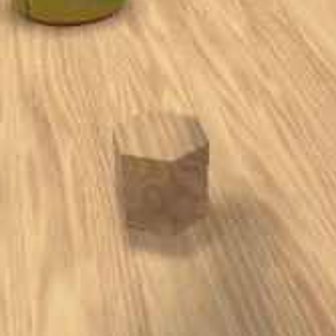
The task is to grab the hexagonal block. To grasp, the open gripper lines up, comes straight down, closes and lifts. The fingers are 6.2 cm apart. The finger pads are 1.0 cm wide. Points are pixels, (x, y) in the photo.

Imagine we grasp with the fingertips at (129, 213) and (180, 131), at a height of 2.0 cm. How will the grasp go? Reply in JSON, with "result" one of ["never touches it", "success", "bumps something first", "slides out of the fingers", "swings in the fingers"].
{"result": "success"}
